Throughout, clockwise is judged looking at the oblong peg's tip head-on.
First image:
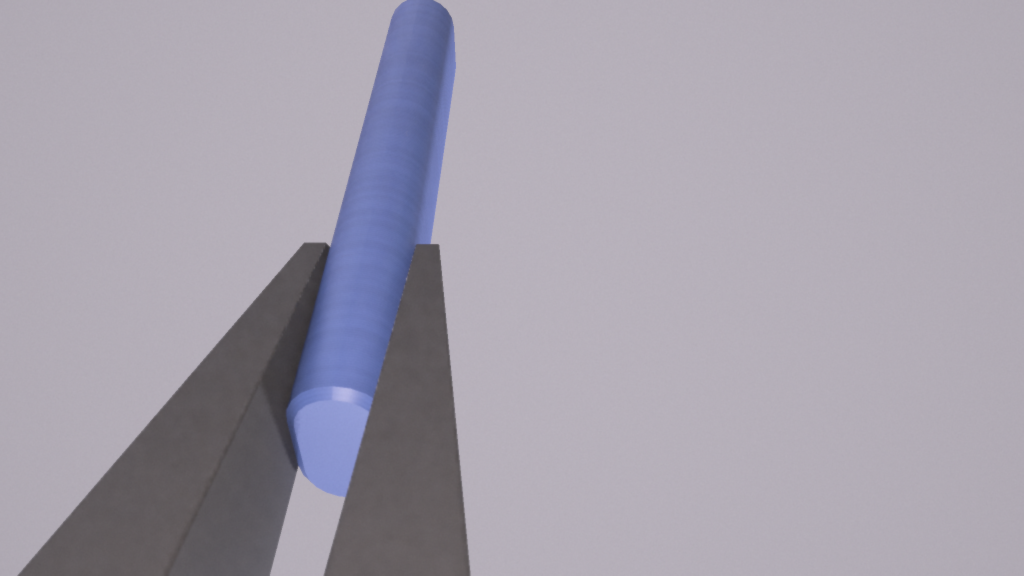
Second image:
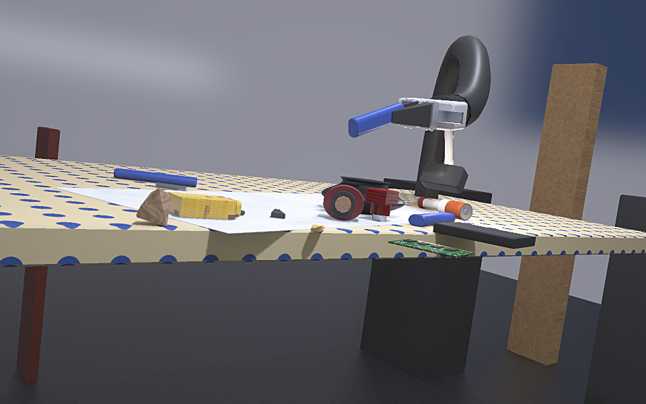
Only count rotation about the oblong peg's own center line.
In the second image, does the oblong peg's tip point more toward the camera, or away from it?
Toward

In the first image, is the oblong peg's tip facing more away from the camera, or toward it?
Away

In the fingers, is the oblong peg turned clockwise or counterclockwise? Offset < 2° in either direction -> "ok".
ok
